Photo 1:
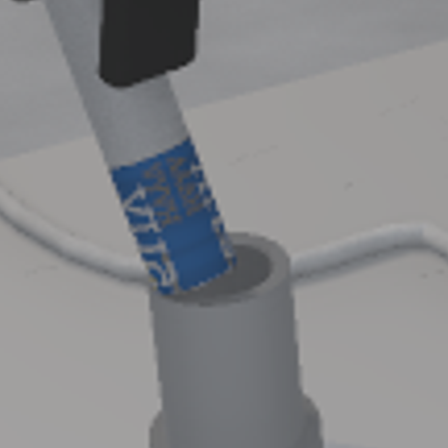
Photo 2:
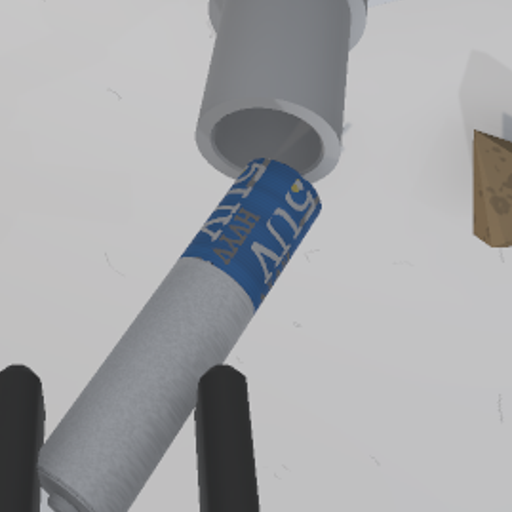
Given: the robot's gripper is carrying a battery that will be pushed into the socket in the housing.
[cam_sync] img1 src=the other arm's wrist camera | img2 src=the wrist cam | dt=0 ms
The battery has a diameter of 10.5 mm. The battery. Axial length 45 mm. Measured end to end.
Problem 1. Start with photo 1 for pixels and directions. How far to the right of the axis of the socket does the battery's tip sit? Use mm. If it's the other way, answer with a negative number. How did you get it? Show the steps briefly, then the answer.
Leading end at (197, 278), socket at (218, 268)
Gap along the axis ≈ 2.0 mm
Pushed straight in, it lands at (198, 292)
Its miss has a component of 22.1 px left
Scale that way ≈ 8.32 px/mm
Offset = 22.1 / 8.32 = 2.7 mm
Answer: -2.7
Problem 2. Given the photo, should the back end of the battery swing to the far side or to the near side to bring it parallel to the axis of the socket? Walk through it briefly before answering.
If it were straight, the battery would be seen about 60° from end-on
It's seen about 78° from end-on
Its back end leans 78 - 60 = 18° to the far side, so its leading end points to the near side
Answer: near side
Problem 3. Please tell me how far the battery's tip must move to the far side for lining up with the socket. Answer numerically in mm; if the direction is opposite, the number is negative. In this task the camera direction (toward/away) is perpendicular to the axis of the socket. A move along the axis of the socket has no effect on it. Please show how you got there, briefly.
Photo 1: leading end at (197, 278), socket at (218, 268)
Photo 2: leading end at (284, 187), socket at (266, 145)
Let g be the gap along the axis, d the offset away from photo 1's camera, and s the offset to the right in photo 1
s ≈ -2.7 mm
In photo 1 it looks -0.9 mm out along the axis: 0.87 g + 0.5 d = -0.9
In photo 2 it looks 2.9 mm across the axis (right is positive): -0.83 d + 0.56 s = 2.9
Solving: g = 2.0 mm, d = -5.3 mm
Answer: 5.3
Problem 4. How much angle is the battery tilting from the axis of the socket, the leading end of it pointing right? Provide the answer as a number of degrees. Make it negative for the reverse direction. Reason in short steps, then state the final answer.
Leading end at (197, 278)
30 mm back along its center line: (107, 44)
If it were straight, that would be at (172, 50)
The difference has a component of 64.9 px left
At about 8.63 px/mm, that's 64.9 / 8.63 = 7.5 mm
Its back end leans asin(7.5 / 30) = 14° that way, so its leading end points right
Answer: 14
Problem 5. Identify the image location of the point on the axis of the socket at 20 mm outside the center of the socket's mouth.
(202, 121)
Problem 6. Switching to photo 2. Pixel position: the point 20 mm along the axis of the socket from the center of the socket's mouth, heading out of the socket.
(244, 291)
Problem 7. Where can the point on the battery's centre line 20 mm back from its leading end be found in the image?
(197, 313)
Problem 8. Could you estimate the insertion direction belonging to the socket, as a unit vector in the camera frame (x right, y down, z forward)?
[0.22, -0.72, 0.66]
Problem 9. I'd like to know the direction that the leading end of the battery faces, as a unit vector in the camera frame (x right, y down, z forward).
[0.58, -0.64, 0.51]
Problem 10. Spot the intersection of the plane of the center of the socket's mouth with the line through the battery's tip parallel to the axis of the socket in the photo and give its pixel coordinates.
(285, 174)
